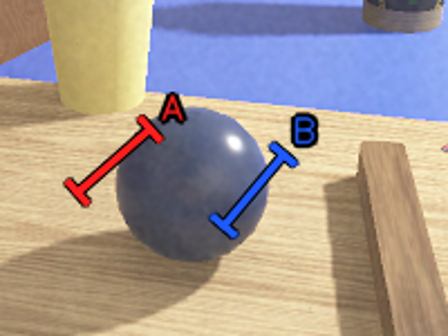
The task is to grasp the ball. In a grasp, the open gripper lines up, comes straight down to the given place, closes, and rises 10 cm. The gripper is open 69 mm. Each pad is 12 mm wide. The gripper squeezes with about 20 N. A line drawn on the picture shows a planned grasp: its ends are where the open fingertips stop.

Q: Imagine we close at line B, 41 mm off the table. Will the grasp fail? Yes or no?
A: Yes
